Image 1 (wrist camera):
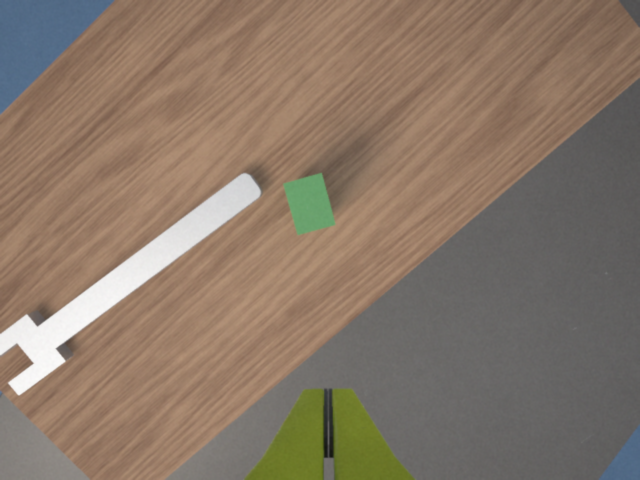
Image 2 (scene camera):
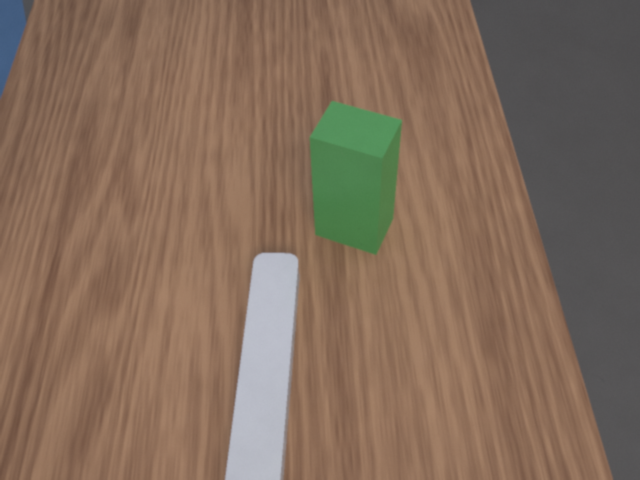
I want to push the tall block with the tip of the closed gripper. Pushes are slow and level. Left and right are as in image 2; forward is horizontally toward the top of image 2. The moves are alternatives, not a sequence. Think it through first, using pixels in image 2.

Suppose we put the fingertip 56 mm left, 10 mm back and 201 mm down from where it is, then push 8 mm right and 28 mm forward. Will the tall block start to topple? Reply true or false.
Center of mass: (355, 181)
Path: (339, 196) to (354, 153)
The push is 66 mm up, and the edge of the base is 15 mm past the center of mass.
Tipping takes table friction over about 0.2, and most tables have more.
Answer: true

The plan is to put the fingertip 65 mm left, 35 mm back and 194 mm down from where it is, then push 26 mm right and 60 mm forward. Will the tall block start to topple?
Center of mass: (355, 181)
Path: (319, 228) to (371, 133)
The push is 73 mm up, and the edge of the base is 15 mm past the center of mass.
Tipping takes table friction over about 0.2, and most tables have more.
Answer: Yes.
